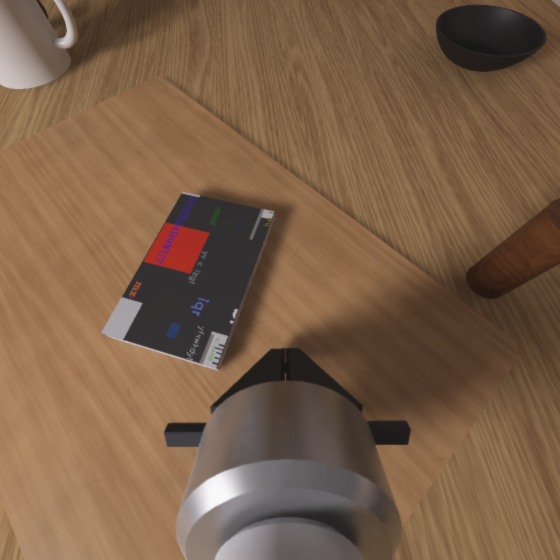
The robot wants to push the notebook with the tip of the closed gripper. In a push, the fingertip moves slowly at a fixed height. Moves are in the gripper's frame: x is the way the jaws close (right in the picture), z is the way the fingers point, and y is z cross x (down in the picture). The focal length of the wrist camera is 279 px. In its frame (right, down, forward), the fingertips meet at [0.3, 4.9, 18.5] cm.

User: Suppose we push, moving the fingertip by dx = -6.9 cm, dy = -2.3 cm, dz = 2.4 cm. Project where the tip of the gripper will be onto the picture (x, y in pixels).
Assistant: [188, 308]

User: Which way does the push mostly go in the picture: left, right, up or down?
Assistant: left

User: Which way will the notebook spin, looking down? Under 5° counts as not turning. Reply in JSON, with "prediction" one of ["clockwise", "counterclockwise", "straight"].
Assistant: {"prediction": "clockwise"}
